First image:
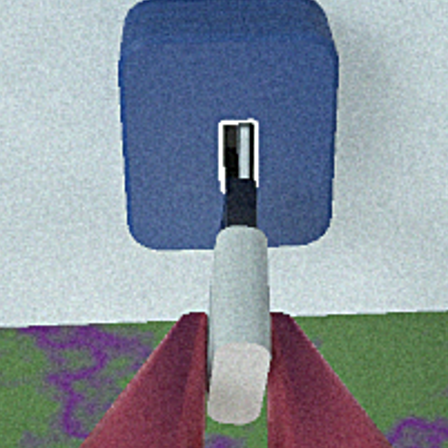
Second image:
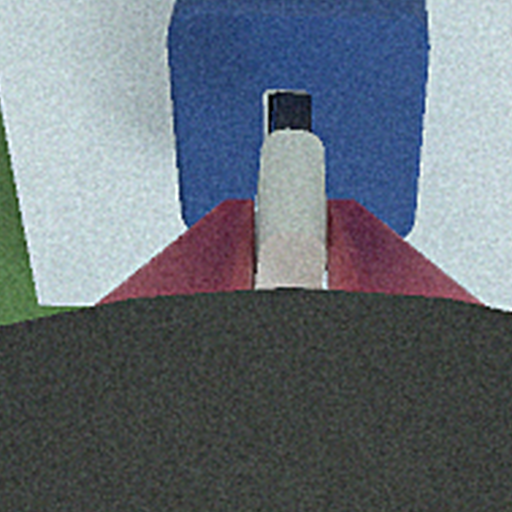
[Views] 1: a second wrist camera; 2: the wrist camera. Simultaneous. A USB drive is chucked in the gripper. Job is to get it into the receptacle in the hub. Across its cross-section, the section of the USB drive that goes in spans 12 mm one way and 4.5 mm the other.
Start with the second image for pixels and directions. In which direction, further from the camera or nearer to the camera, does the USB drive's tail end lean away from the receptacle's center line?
nearer

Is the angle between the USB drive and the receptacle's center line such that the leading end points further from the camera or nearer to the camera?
further

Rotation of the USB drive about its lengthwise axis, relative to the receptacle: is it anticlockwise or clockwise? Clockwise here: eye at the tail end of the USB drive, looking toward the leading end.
clockwise

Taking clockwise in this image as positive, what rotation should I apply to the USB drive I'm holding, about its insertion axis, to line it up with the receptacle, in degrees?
-6°

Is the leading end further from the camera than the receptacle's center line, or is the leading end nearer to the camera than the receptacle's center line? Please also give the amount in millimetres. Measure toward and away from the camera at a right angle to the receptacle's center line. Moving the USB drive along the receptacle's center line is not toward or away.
nearer, 4.7 mm

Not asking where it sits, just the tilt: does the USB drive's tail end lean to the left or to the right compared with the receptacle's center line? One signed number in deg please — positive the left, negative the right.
-2

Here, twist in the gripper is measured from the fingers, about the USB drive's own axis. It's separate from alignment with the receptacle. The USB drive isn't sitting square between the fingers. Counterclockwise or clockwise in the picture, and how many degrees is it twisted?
Clockwise, 6°

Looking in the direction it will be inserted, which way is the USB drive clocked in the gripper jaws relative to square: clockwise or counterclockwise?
Clockwise
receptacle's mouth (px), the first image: [239, 156]
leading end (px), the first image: [237, 207]
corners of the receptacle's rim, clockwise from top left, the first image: [223, 123], [254, 122], [254, 188], [223, 189]
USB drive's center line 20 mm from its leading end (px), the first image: [237, 309]
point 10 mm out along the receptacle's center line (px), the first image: [242, 195]
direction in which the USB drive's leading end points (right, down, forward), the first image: [0.00, -0.52, 0.85]
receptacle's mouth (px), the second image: [286, 131]
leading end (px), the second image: [288, 133]
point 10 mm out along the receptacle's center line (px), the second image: [282, 179]
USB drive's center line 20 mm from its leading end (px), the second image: [287, 225]
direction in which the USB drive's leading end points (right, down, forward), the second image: [0.00, -0.55, 0.84]
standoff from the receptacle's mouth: 6.6 mm
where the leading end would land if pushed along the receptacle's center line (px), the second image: [290, 102]
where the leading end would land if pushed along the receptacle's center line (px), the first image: [235, 181]
